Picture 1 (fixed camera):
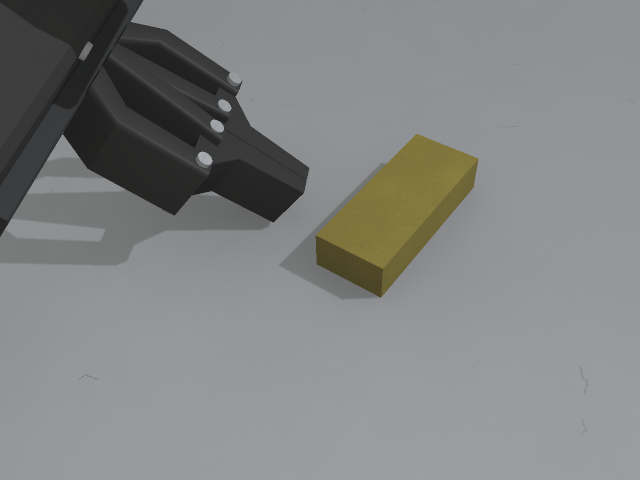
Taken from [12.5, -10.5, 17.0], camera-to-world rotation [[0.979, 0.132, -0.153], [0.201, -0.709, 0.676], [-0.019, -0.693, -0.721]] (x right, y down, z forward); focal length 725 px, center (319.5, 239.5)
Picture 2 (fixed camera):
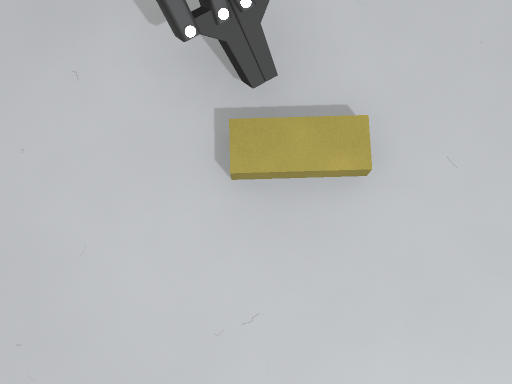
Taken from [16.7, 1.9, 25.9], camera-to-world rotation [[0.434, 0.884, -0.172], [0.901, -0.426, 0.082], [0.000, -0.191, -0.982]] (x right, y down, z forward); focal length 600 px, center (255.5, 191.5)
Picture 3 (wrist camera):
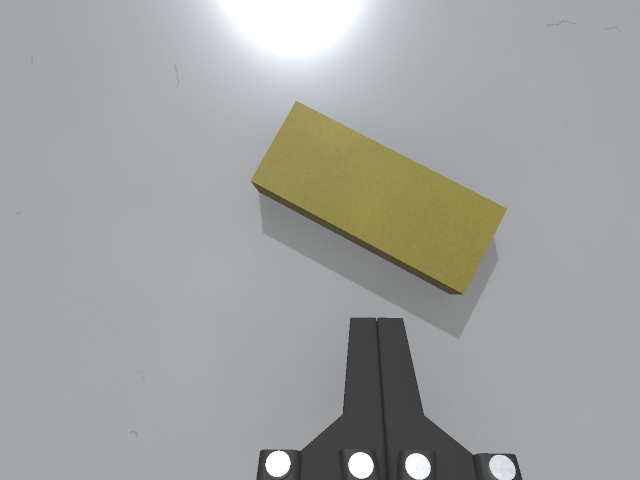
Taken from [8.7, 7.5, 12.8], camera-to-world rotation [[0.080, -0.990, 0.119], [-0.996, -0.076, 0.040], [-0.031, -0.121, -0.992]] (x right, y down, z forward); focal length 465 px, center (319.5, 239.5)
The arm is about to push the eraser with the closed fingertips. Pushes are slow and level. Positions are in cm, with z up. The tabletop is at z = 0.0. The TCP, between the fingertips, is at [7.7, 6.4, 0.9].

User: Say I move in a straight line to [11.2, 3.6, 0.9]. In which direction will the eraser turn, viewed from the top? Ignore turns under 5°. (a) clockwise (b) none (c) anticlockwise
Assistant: c
